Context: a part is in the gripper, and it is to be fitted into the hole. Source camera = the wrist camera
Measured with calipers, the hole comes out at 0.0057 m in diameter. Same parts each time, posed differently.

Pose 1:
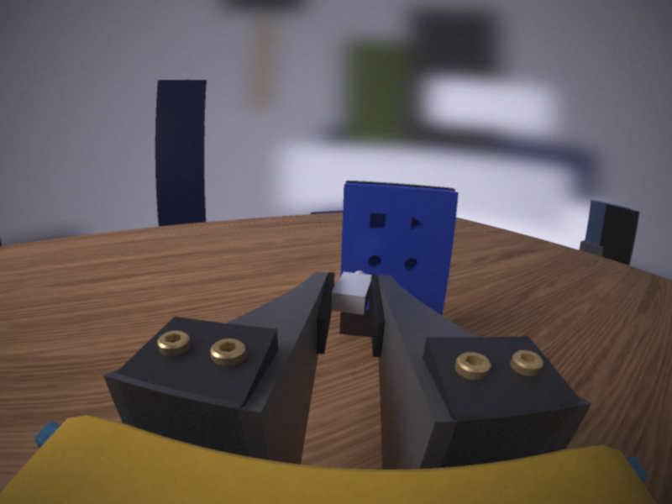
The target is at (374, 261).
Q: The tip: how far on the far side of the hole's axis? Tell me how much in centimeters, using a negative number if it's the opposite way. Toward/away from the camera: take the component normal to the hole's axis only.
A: +0.40

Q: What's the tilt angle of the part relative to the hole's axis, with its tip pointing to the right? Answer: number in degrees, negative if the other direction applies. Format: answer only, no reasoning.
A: +3

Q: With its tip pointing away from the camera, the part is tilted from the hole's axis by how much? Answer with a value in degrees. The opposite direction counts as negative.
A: -1

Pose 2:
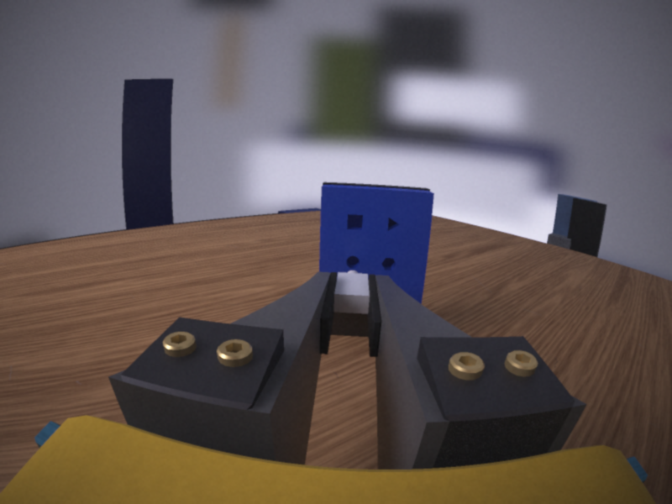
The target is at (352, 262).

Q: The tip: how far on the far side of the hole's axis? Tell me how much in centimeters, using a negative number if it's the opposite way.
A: +0.19

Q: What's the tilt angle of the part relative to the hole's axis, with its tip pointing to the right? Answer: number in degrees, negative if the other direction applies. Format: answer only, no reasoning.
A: 0

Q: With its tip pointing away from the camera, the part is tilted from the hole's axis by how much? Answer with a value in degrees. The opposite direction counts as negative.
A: 0

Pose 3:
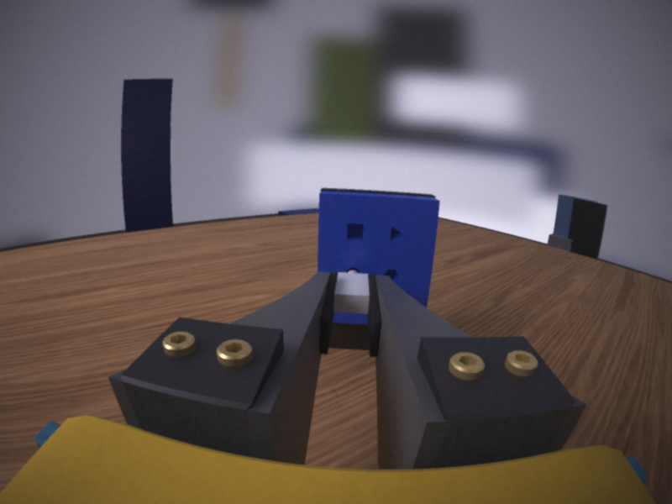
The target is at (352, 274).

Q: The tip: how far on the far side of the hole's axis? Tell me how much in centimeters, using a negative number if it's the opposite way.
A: 0.00

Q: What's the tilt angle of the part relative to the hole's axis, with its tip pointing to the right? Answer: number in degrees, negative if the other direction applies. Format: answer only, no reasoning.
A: 0

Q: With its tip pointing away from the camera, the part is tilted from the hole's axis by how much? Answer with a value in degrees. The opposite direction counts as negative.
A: 0

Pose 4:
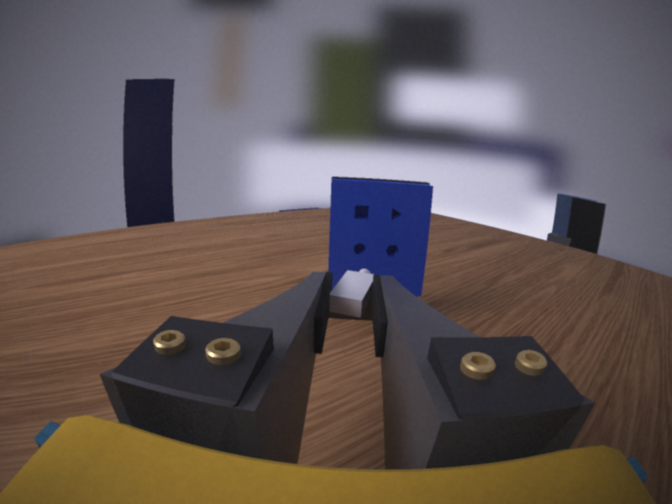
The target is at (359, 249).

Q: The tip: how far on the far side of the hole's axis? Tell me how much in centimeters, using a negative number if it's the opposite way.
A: +0.31

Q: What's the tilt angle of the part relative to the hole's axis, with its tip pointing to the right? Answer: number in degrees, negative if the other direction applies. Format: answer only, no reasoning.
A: +16

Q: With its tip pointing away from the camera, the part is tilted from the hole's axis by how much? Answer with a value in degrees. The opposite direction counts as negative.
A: -4

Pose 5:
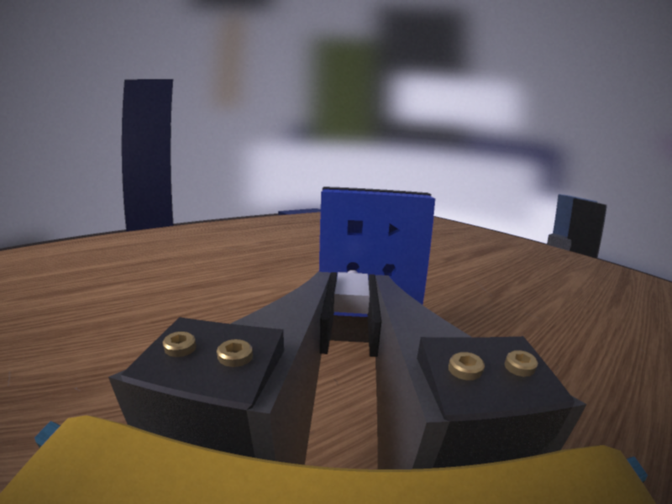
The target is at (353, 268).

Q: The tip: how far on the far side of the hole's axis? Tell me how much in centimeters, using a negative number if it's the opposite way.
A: 0.00

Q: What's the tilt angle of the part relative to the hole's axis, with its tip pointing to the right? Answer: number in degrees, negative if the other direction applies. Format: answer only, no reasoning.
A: 0

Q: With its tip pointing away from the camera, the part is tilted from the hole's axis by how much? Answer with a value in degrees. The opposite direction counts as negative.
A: 0

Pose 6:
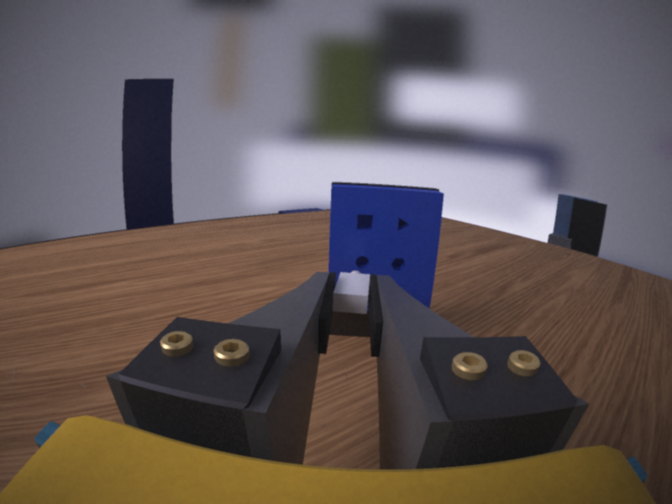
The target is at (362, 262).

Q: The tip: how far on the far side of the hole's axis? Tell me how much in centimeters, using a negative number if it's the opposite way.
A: +0.22

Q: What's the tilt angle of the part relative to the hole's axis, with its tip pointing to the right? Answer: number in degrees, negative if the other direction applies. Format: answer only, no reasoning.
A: +4

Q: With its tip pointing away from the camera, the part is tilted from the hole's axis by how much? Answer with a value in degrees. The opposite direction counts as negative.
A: +1

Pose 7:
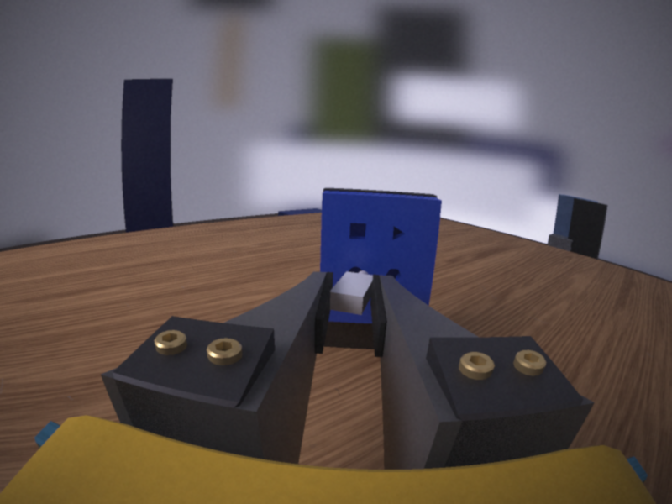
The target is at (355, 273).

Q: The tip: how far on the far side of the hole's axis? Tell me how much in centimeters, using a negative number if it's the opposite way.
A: +0.02

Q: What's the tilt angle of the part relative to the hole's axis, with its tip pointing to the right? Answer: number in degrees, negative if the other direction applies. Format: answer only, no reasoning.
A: +14

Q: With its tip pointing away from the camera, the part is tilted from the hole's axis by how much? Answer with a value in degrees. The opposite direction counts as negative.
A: +1

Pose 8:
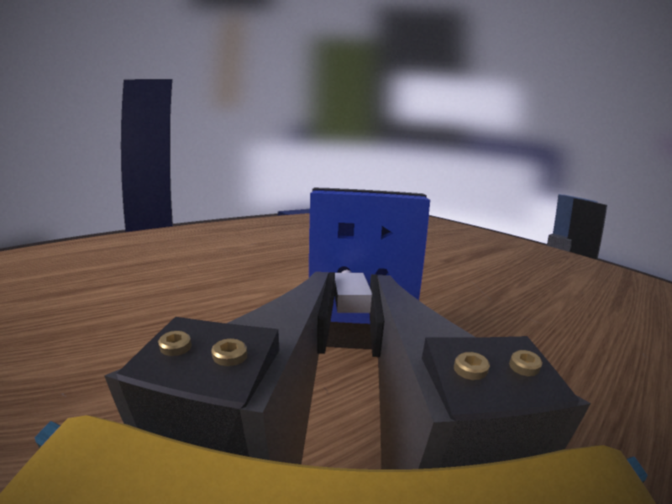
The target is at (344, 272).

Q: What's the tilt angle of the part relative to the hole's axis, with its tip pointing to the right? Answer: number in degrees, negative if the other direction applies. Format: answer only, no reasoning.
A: -8
